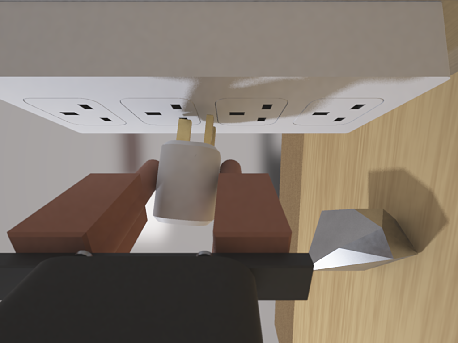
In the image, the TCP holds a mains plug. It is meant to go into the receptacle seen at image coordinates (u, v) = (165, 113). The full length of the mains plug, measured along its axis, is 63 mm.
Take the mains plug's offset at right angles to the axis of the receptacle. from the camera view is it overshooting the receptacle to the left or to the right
to the right
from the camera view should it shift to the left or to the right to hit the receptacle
to the left
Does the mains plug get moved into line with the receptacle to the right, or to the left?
left
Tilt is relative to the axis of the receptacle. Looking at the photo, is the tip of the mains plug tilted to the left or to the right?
To the right.
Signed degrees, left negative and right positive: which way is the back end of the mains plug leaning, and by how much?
-5°
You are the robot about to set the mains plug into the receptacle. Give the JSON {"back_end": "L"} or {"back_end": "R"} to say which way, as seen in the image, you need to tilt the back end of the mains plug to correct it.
{"back_end": "R"}
